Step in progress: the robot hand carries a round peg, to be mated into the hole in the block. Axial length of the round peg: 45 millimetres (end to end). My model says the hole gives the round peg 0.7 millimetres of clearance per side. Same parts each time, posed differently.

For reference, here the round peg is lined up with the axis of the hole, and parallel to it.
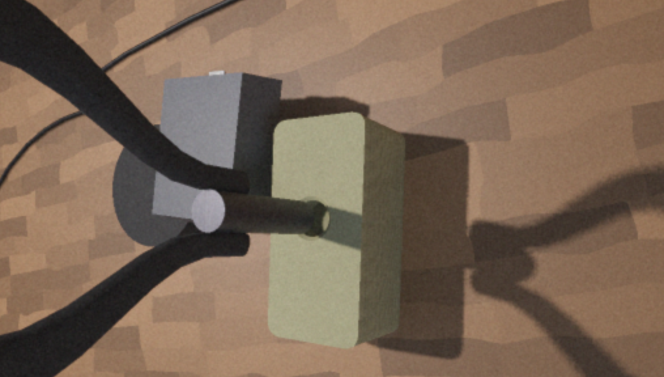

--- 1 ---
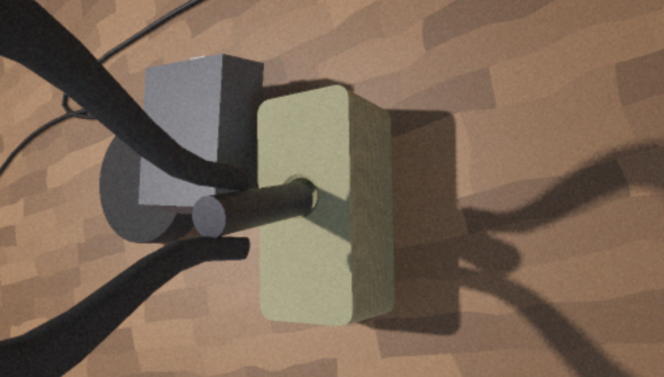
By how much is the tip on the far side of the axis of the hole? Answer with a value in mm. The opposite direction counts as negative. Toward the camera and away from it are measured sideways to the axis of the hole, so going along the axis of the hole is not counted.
-1.5

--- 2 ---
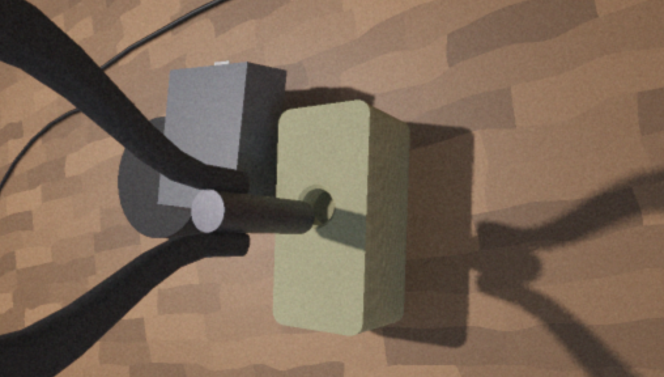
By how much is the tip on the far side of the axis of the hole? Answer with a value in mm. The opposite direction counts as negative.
0.2

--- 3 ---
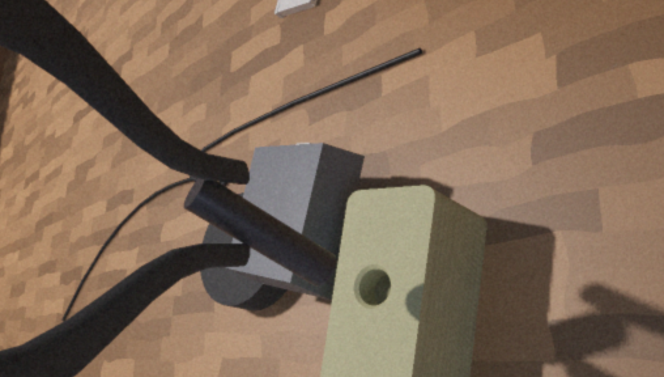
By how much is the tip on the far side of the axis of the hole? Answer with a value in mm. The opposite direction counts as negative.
-2.0

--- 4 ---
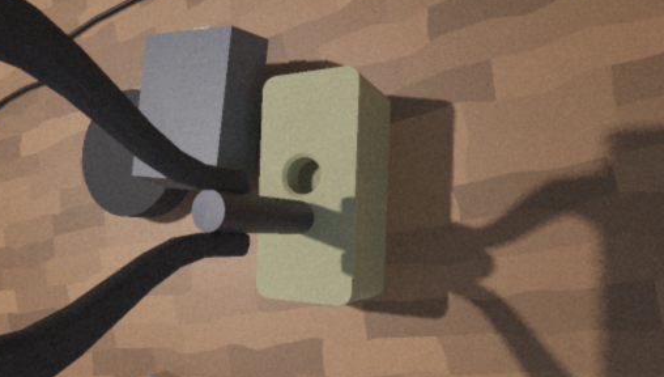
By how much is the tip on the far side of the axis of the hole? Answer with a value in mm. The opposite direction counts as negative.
-3.2

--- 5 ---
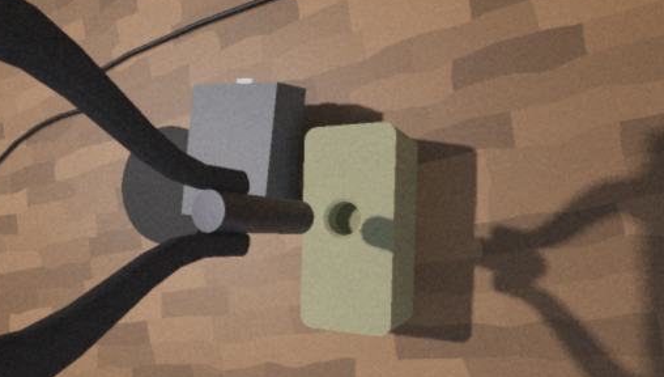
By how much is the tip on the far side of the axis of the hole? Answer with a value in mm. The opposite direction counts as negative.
4.8

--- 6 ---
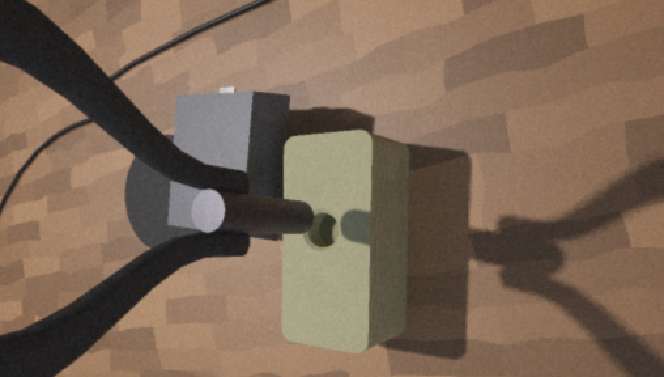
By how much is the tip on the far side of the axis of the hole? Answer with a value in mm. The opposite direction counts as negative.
-1.7

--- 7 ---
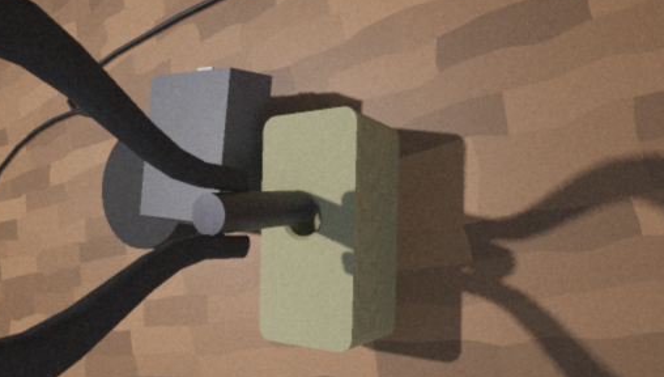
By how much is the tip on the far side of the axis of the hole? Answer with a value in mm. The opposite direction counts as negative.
1.1
